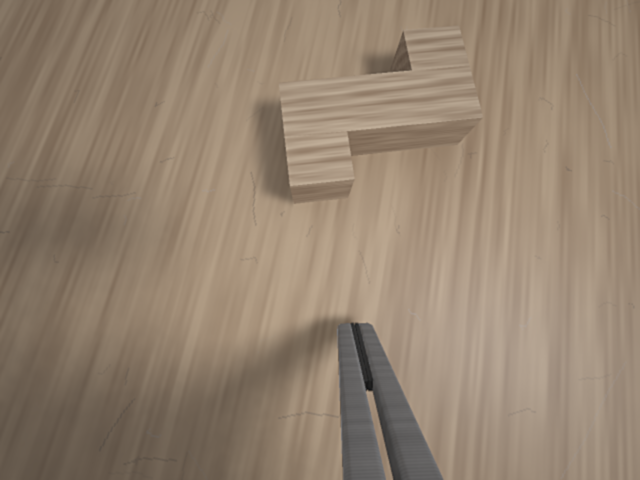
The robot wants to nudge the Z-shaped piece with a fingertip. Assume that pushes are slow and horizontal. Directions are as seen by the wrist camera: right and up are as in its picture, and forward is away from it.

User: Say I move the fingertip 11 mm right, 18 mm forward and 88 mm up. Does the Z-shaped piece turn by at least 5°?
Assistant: No.
